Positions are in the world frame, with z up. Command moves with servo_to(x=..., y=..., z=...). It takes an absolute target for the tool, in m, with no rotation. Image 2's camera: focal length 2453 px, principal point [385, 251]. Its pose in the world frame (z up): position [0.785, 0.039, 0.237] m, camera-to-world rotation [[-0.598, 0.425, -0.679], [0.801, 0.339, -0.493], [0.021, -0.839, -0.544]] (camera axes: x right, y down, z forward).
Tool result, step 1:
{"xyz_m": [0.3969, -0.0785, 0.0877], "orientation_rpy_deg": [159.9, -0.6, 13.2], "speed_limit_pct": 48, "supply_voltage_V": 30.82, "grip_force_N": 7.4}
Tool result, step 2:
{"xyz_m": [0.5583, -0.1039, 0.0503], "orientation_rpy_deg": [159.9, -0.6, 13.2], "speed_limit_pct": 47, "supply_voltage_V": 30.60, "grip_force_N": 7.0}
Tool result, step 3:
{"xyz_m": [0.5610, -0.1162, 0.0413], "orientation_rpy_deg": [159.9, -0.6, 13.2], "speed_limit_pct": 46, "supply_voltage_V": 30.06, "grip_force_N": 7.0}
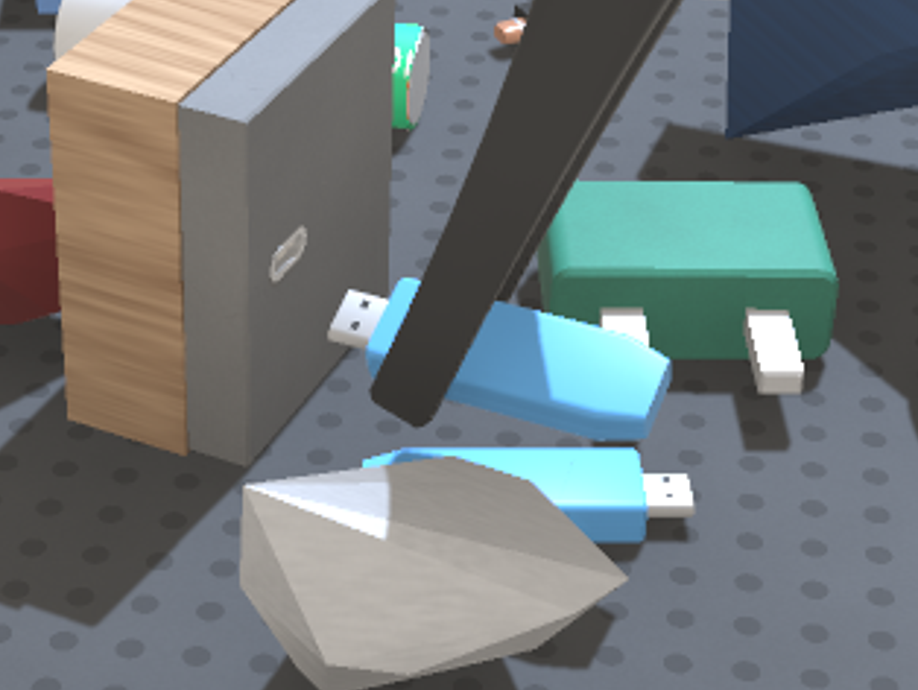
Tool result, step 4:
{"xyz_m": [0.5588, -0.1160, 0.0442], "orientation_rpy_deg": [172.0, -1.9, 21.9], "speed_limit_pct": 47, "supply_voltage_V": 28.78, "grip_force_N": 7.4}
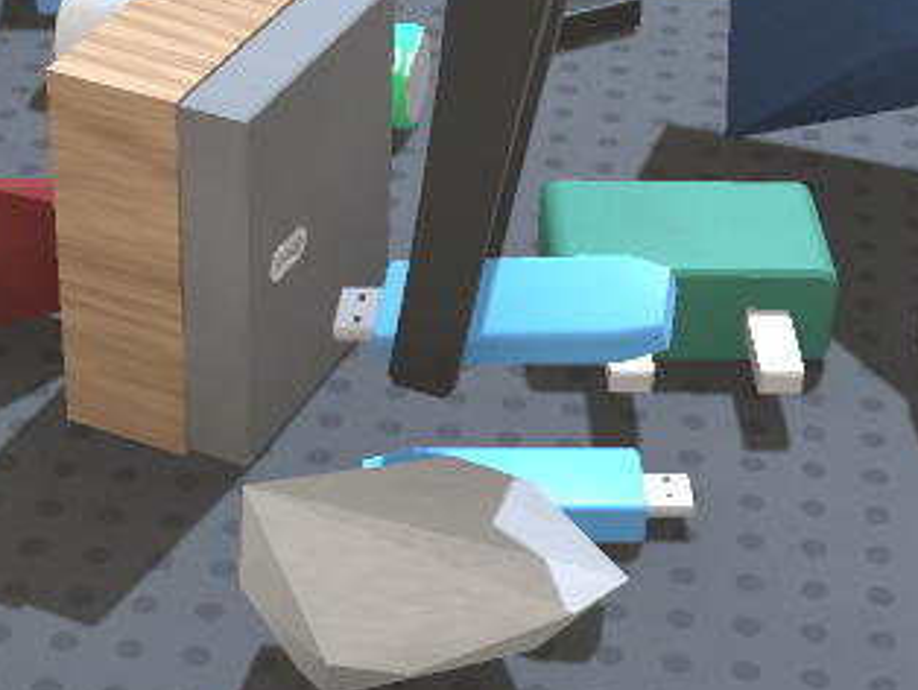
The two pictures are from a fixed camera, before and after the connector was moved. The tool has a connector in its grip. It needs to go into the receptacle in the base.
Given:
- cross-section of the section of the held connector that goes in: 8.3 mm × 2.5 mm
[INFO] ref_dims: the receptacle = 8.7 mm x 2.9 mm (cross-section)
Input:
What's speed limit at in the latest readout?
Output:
47%
